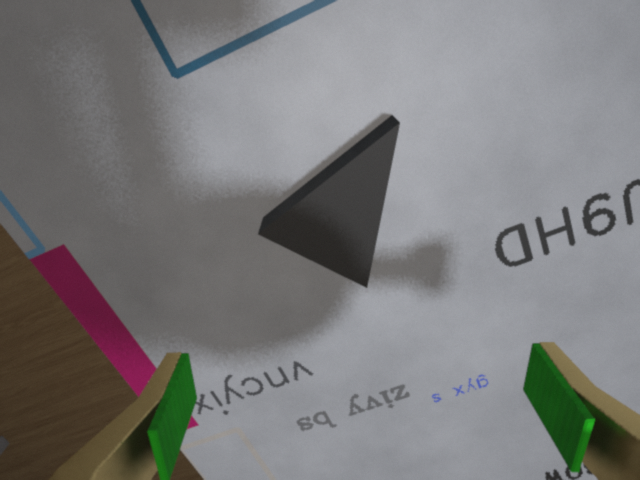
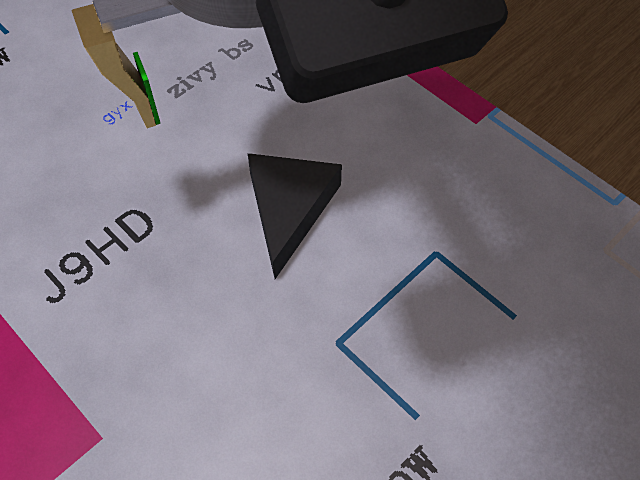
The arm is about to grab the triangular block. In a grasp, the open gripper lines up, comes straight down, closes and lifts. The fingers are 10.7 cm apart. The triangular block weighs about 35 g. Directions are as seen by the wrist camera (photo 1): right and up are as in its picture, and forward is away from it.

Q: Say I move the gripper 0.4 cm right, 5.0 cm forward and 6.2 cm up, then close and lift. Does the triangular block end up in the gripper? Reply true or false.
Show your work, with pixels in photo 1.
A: Open fingertips: (234, 197) and (481, 189)
Their height above the table: 1.2 cm
Way in: clear.
The fingers overlap it by 0.8 cm from their tips.
Width at the pads: 3.3 cm
Once gripped, the pads press on it about 20° from head-on.
Weight: about 35 g
Center of mass: (339, 211), 0.8 cm horizontally from the middle of where it's gripped
The pads can hold that.
Answer: true

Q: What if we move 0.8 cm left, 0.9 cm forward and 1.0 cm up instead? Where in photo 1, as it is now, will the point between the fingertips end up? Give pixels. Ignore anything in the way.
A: (333, 334)

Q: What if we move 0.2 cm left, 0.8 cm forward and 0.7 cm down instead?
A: (352, 385)
